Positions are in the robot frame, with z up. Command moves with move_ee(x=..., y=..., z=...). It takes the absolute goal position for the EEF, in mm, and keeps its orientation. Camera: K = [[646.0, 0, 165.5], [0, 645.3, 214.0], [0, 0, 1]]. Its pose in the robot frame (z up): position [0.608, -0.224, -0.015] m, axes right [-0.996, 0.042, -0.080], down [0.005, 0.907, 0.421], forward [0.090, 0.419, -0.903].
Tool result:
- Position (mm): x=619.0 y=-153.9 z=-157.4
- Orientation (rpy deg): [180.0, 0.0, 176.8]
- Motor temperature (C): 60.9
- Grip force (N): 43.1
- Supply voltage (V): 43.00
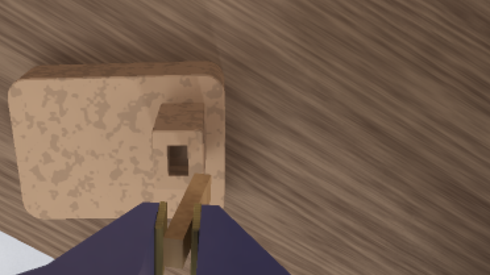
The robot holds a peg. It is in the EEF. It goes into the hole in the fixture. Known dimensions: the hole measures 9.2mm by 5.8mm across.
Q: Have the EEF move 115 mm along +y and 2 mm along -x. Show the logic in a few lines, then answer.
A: Now at x=619.0 y=-153.9 z=-157.4
Move by x=-2.0 y=115.0 z=0.0
x: 619.0 - 2.0 = 617.0
y: -153.9 + 115.0 = -38.9
z: -157.4 + 0.0 = -157.4
=> move_ee(x=617.0, y=-38.9, z=-157.4)
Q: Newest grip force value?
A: 43.1 N
